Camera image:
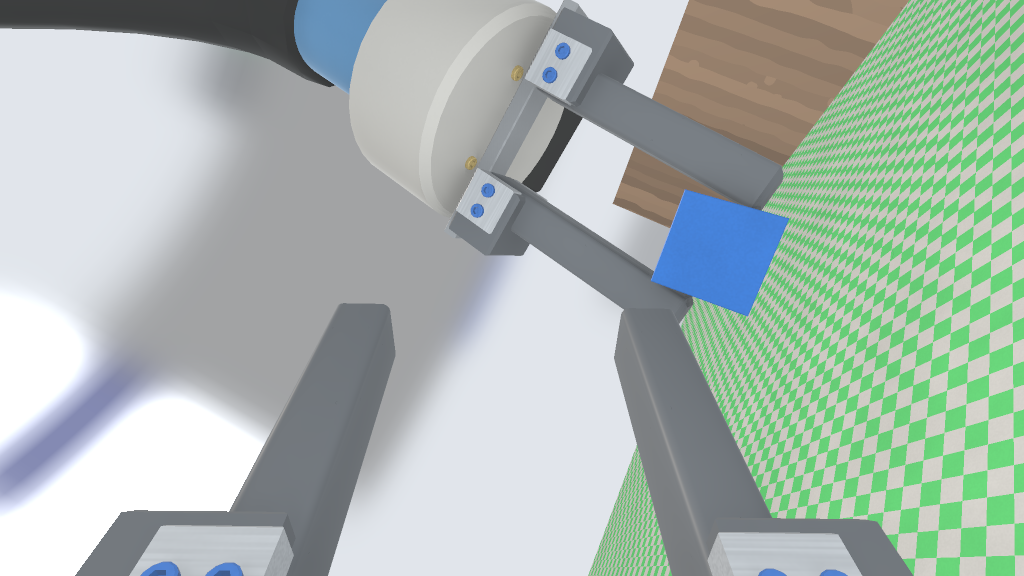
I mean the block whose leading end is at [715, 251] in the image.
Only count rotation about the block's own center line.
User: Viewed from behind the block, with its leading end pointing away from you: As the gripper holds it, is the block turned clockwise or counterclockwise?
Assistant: Clockwise
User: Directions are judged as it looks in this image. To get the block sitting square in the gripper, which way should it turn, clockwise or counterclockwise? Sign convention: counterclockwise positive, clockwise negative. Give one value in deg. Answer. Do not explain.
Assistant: -14
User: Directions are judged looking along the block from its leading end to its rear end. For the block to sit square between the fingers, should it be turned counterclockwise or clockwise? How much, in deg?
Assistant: 14° clockwise
